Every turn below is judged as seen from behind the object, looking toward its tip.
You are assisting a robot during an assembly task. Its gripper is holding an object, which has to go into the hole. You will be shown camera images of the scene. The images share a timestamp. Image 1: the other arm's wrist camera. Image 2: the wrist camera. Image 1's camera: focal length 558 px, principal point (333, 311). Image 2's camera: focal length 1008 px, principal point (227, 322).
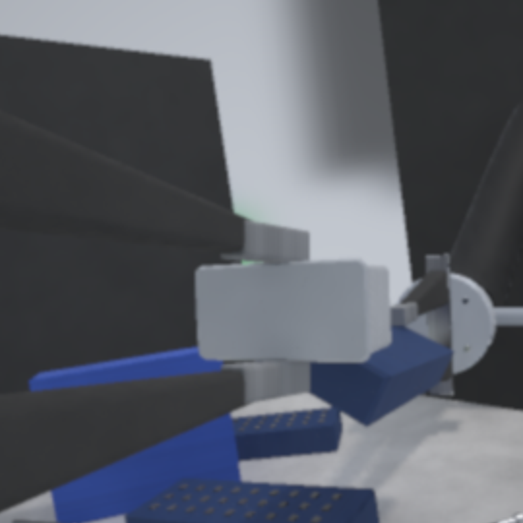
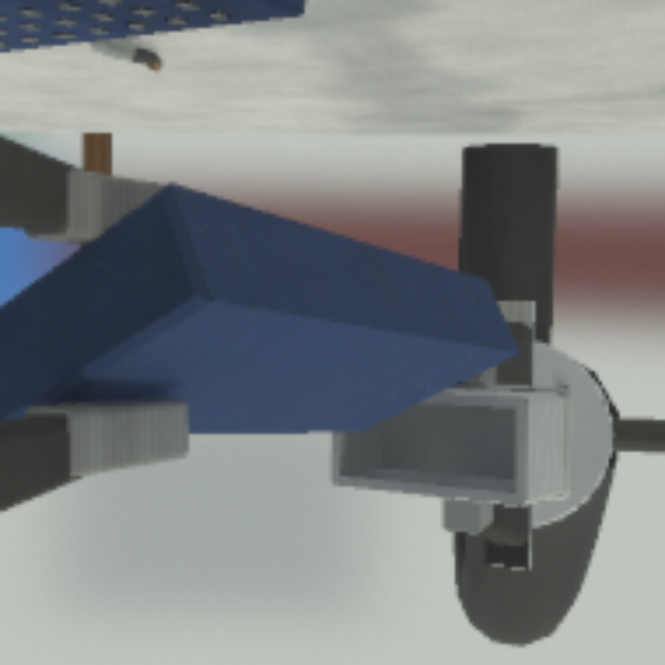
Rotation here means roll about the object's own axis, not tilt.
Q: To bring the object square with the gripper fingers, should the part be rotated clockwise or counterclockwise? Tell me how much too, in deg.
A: Clockwise, 27 deg

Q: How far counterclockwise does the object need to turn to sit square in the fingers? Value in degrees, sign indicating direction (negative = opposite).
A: -27
